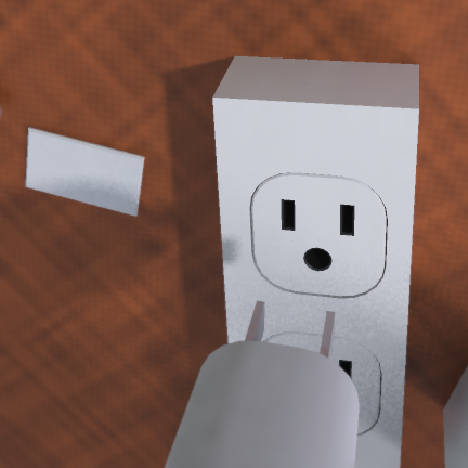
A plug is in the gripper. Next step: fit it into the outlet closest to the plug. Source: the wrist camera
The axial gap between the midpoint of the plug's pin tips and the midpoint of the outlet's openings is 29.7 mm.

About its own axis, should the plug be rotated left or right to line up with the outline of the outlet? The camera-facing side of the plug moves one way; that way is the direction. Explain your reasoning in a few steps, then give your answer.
Across its tip, its midline runs from (256,336) to (333,348)
Matched to the outlet, that would run from (256,337) to (333,346)
So it's rolled about 2° right
Answer: left
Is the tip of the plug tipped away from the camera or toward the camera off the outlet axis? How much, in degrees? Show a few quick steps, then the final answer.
Tip at (294,342)
20 mm back along its center line: (275,427)
If it were straight, that would be at (276,433)
The difference has a component of 5.4 px toward the camera
At about 4.43 px/mm, that's 5.4 / 4.43 = 1.2 mm
Its rear end leans asin(1.2 / 20) = 3° that way, so its tip points away from the camera
Answer: away, 3°
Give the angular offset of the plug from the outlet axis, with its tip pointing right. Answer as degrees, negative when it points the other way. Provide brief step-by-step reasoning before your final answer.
Tip at (294,342)
20 mm back along its center line: (275,427)
If it were straight, that would be at (276,433)
The difference has a component of 1.6 px left
At about 6.32 px/mm, that's 1.6 / 6.32 = 0.3 mm
Its rear end leans asin(0.3 / 20) = 1° that way, so its tip points right
Answer: 1
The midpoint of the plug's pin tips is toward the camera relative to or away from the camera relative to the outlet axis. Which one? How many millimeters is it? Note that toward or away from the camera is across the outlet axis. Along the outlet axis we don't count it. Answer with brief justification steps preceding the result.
Tip at (294,342), outlet at (317,237)
Gap along the axis ≈ 29.7 mm
Pushed straight in, it lands at (314,242)
Its miss has a component of 5.9 px away from the camera
Scale that way ≈ 3.74 px/mm
Offset = 5.9 / 3.74 = 1.6 mm
Answer: away, 1.6 mm
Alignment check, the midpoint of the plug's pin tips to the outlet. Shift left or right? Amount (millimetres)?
right, 0.5 mm
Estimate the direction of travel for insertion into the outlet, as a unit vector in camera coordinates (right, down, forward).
[0.19, -0.39, 0.90]
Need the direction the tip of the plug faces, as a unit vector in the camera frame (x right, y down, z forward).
[0.20, -0.34, 0.92]
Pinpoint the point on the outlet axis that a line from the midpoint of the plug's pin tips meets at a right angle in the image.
(298,336)
